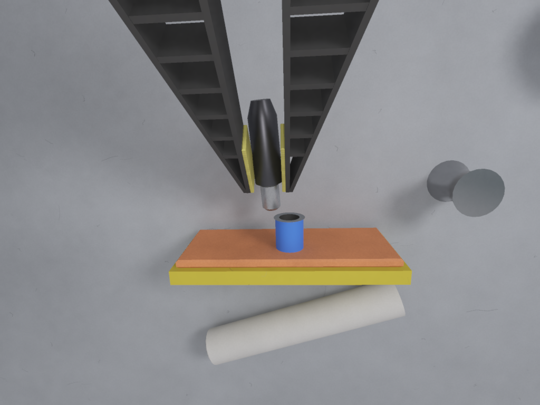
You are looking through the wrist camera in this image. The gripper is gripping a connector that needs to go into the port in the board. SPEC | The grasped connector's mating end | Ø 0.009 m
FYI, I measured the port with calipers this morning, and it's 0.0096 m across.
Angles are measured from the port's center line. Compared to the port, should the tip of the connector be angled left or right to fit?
Left.

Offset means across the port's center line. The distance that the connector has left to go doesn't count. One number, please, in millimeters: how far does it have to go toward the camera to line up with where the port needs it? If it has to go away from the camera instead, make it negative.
+8.9 mm

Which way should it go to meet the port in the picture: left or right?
Right

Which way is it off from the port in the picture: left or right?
Left

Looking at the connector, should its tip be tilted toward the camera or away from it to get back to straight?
toward

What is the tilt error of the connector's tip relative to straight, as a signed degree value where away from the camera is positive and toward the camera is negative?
+6°
